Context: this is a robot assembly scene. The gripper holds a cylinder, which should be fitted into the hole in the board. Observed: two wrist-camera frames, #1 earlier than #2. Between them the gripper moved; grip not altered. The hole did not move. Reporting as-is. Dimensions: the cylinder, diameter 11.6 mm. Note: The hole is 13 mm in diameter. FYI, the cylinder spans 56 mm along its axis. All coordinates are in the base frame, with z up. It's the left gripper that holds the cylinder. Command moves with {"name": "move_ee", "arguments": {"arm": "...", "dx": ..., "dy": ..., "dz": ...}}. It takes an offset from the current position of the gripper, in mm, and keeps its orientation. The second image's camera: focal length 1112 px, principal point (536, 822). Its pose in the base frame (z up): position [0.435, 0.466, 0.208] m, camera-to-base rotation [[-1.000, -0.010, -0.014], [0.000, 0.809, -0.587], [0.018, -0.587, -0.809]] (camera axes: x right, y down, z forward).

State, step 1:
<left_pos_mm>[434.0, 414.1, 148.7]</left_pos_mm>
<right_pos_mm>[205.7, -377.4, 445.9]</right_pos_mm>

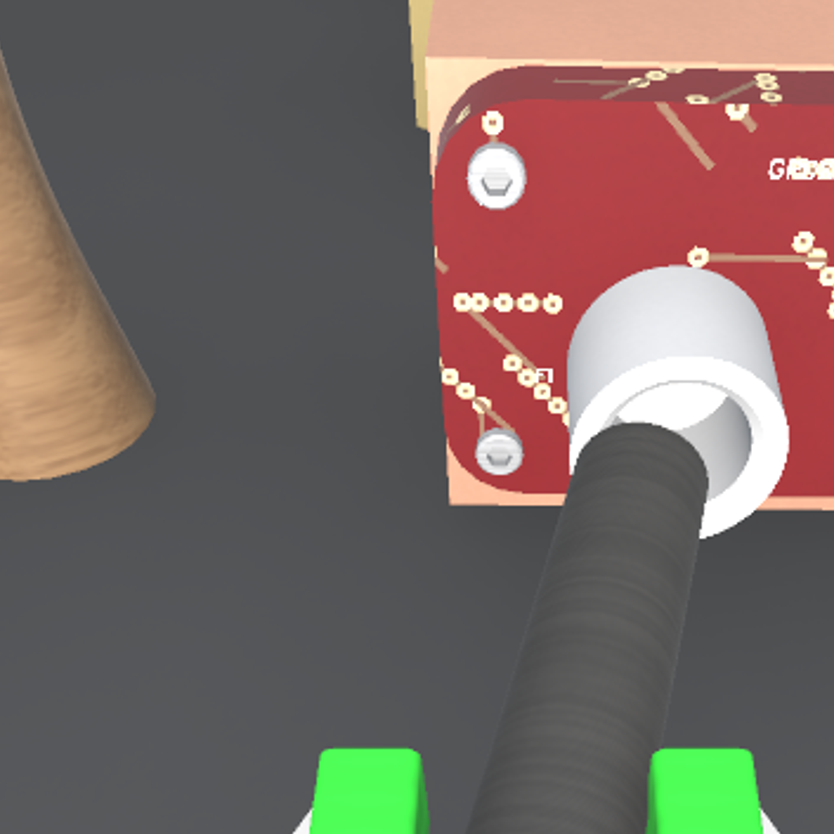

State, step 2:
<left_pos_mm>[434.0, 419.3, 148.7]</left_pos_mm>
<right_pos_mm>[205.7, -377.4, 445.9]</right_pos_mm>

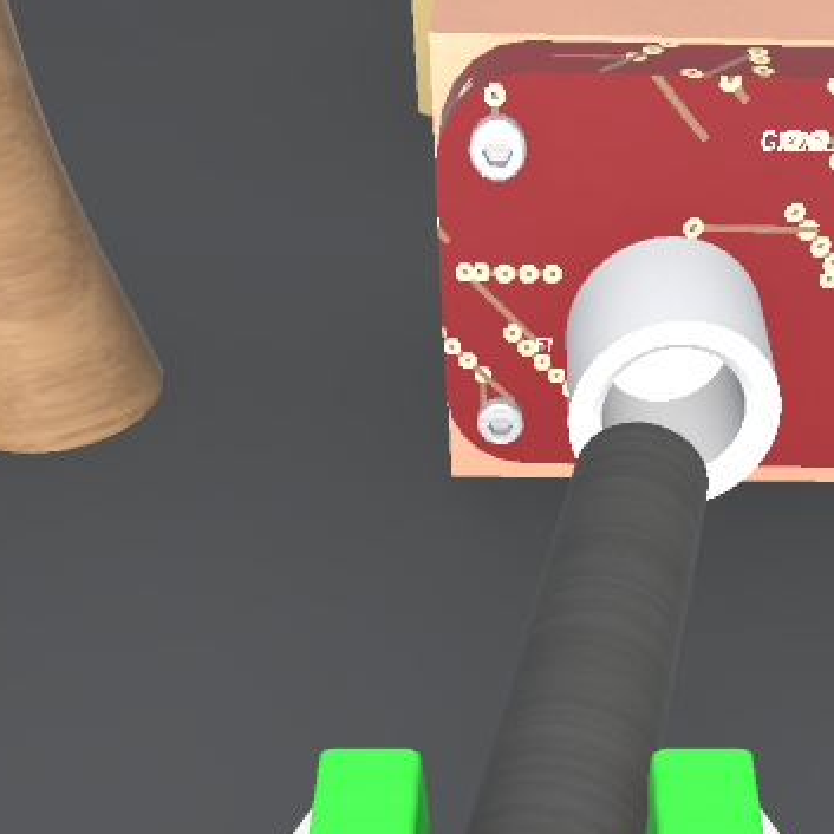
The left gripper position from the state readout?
[434.0, 419.3, 148.7]
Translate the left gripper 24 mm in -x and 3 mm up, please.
{"name": "move_ee", "arguments": {"arm": "left", "dx": -24.0, "dy": 0.0, "dz": 3.0}}
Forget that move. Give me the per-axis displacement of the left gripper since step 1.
[0.0, 5.2, 0.0]
